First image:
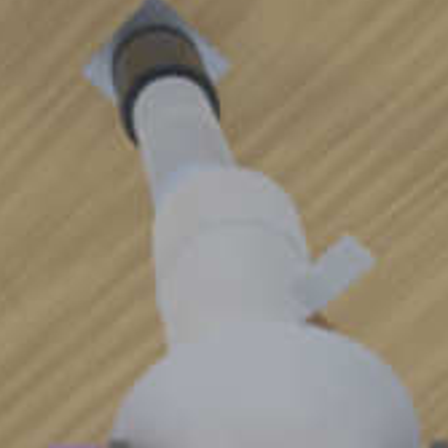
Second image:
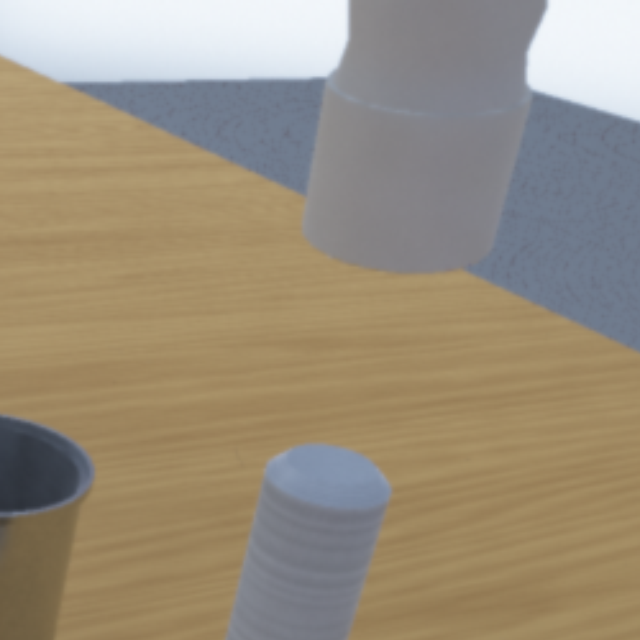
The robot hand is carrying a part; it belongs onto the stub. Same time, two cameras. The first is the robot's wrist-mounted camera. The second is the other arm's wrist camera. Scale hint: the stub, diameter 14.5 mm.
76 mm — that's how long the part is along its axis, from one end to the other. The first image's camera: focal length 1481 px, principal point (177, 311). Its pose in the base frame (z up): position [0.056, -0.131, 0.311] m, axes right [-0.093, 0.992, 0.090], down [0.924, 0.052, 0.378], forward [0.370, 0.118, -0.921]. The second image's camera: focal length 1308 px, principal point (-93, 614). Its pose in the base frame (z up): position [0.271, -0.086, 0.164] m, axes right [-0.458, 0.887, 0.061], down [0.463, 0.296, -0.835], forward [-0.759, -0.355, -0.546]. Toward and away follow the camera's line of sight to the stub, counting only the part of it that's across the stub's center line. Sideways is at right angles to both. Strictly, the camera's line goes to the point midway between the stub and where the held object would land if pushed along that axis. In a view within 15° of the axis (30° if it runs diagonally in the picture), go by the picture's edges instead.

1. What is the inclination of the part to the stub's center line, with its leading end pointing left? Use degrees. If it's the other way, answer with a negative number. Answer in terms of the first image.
-5
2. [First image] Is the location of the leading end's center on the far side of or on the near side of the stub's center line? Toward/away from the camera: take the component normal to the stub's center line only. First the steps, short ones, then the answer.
The first image: leading end at (226, 233), stub at (204, 209)
The second image: leading end at (394, 236), stub at (331, 463)
Let g be the gap along the axis, d the offset away from the first image's camera, and s the offset to the right in the first image
s ≈ 1.8 mm
In the first image it looks 4.0 mm out along the axis: 0.33 g + 0.94 d - 0.01 s = 4.0
In the second image it looks 25.2 mm out along the axis: 0.91 g - 0.39 d + 0.13 s = 25.2
Solving: g = 25.4 mm, d = -4.7 mm
So: Near side
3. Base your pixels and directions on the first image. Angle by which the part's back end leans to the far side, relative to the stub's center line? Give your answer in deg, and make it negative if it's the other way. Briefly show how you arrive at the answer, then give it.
Leading end at (226, 233)
30 mm back along its center line: (245, 347)
If it were straight, that would be at (257, 319)
The difference has a component of 23.9 px to the far side
At about 7.82 px/mm, that's 23.9 / 7.82 = 3.1 mm
Its back end leans asin(3.1 / 30) = 6° that way, so its leading end points to the near side
So: 6
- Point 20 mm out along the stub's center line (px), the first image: (219, 255)
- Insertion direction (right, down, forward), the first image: [-0.09, -0.38, 0.92]
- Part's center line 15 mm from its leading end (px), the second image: (425, 95)
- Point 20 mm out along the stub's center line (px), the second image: (375, 297)
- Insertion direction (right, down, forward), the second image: [-0.06, 0.84, 0.55]
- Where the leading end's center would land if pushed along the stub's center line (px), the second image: (338, 447)
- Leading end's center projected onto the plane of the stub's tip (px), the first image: (205, 178)
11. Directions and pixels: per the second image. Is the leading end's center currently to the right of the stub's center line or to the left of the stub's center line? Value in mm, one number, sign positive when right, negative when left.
0.3
